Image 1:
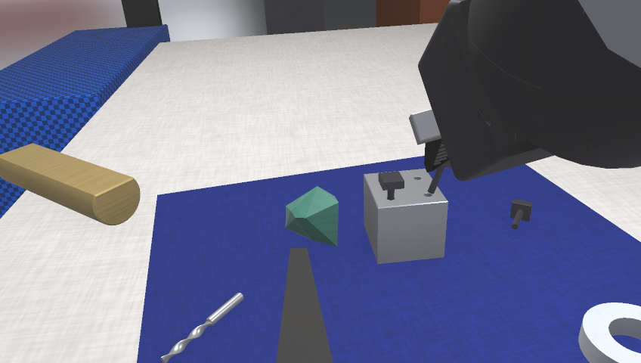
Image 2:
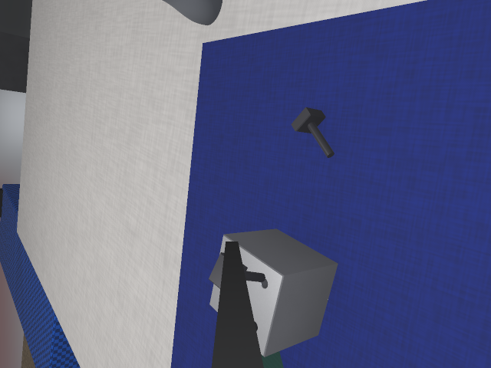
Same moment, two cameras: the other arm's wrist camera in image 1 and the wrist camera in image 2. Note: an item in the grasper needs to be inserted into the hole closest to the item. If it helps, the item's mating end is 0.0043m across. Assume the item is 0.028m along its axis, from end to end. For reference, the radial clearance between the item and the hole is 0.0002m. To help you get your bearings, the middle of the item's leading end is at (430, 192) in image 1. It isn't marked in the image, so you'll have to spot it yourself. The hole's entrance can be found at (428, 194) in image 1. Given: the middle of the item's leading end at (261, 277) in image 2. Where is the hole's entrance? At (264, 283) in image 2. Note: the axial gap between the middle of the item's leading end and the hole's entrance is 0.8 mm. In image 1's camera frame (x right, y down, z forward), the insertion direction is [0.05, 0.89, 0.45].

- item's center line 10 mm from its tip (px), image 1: (436, 178)
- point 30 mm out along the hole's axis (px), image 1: (430, 151)
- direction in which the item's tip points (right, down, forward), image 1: [-0.25, 0.84, 0.48]
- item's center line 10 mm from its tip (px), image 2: (249, 276)
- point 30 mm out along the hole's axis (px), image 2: (214, 294)
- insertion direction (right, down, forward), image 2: [0.76, 0.01, 0.66]
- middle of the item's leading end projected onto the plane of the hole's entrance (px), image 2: (262, 277)
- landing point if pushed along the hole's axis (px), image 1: (430, 193)
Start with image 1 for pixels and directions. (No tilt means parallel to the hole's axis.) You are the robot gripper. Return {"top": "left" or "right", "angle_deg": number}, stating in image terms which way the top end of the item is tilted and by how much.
{"top": "right", "angle_deg": 17.3}
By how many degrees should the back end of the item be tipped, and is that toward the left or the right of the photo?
17.3°, toward the left.
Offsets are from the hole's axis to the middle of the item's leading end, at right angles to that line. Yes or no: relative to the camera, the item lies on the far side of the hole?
Yes
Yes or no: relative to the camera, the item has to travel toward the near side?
Yes
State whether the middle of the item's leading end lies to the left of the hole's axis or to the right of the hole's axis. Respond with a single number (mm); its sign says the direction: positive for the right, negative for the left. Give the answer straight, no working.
2
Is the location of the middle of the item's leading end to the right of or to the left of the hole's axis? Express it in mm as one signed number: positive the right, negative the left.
2
